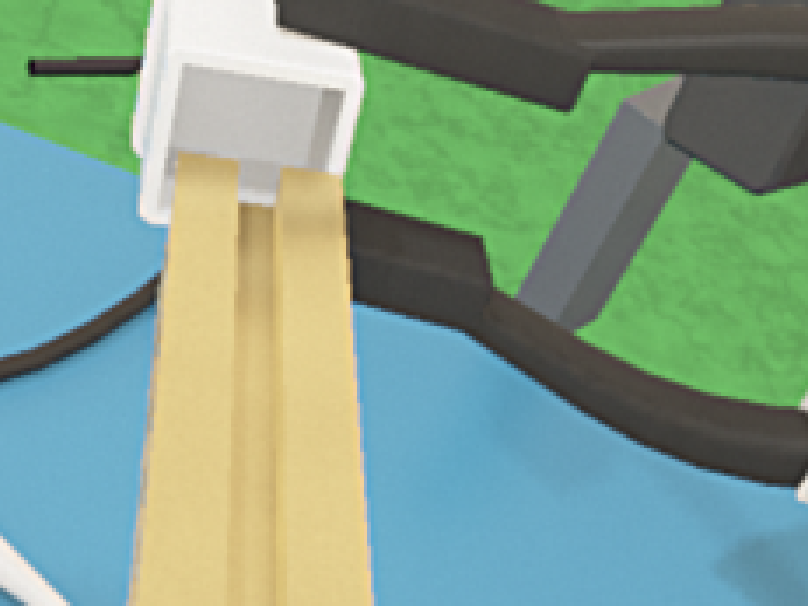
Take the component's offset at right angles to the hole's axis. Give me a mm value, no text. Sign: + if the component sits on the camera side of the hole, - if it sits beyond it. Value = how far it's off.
-8
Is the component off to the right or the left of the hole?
It's off to the left.
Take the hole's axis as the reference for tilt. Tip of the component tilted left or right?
Right
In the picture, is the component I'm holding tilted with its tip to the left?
No
